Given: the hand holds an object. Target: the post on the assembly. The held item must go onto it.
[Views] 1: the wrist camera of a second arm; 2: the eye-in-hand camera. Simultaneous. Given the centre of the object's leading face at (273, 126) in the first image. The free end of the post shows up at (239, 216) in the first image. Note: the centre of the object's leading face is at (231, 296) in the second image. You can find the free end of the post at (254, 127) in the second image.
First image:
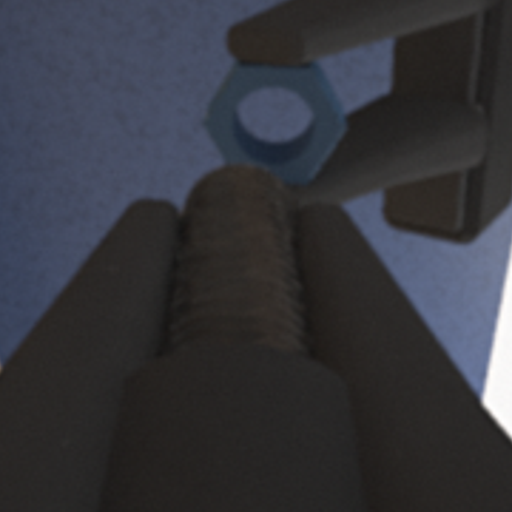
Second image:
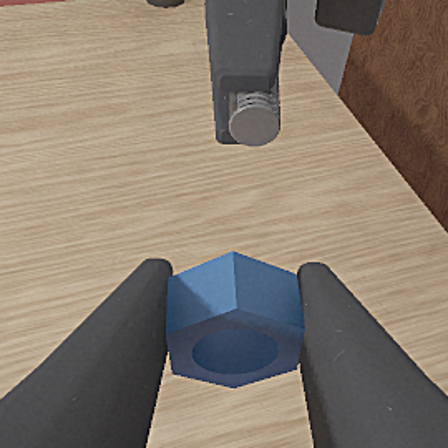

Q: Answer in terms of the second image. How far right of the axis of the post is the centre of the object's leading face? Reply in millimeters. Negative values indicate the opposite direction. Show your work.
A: Leading end at (231, 296), post at (254, 127)
Gap along the axis ≈ 64.5 mm
Pushed straight on, it lands at (237, 108)
Its miss has a component of 17.6 px left
Scale that way ≈ 3.42 px/mm
Offset = 17.6 / 3.42 = 5.1 mm
So: -5.1

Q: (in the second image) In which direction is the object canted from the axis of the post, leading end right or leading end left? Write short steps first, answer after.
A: Leading end at (231, 296)
10 mm back along its center line: (234, 337)
If it were straight, that would be at (230, 339)
The difference has a component of 3.7 px right
At about 5.04 px/mm, that's 3.7 / 5.04 = 0.7 mm
Its rear end leans asin(0.7 / 10) = 4° that way, so its leading end points left
So: Left

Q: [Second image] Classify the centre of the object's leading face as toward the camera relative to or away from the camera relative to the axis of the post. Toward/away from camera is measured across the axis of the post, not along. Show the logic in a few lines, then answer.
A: The second image: leading end at (231, 296), post at (254, 127)
The first image: leading end at (273, 126), post at (239, 216)
Let g be the gap along the axis, d the offset away from the second image's camera, and s the offset to the right in the second image
s ≈ -5.1 mm
In the second image it looks 34.4 mm out along the axis: 0.62 g + 0.79 d + 0.02 s = 34.4
In the first image it looks 6.6 mm across the axis (right is positive): -1.0 d + 0.02 s = 6.6
Solving: g = 64.2 mm, d = -6.7 mm
So: Toward
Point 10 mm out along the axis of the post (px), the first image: (239, 191)
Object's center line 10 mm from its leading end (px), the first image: (274, 111)
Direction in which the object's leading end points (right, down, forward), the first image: [-0.10, 0.41, -0.91]
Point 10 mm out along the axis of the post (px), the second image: (254, 149)
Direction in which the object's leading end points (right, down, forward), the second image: [-0.04, -0.76, 0.65]
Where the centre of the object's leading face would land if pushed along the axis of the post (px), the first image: (287, 253)
